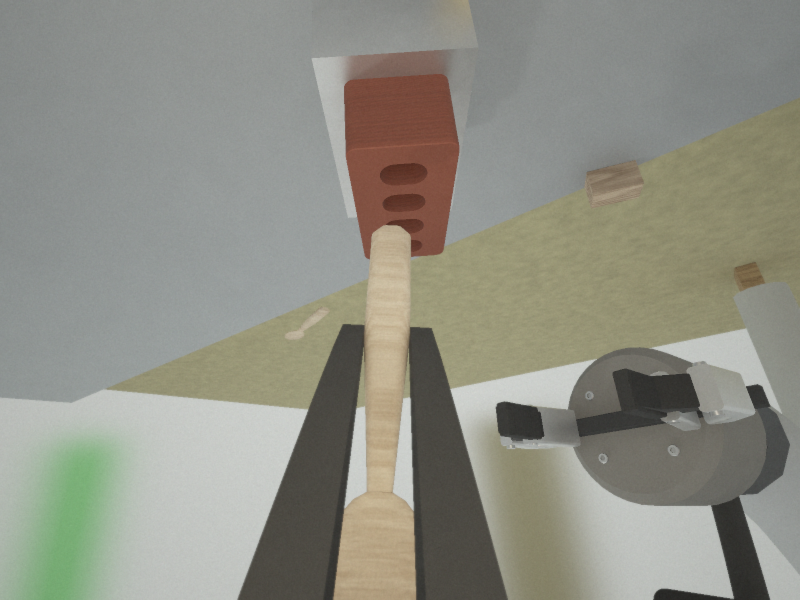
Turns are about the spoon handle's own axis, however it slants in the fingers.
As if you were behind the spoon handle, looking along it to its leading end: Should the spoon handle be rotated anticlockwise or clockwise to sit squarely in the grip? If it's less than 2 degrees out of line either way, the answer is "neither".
neither
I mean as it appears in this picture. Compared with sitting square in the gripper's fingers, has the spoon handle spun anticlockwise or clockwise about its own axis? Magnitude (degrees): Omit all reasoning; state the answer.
0 degrees
